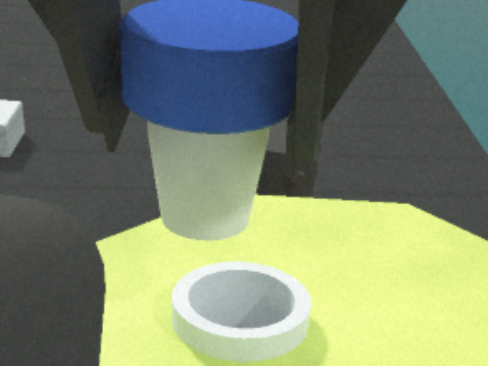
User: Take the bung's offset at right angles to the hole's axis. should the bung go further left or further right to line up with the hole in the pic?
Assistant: further right
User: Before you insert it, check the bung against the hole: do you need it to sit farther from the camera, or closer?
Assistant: Farther
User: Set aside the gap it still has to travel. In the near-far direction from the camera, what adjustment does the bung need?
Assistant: Move it farther from the camera.
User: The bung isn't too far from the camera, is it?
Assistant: No, it isn't.
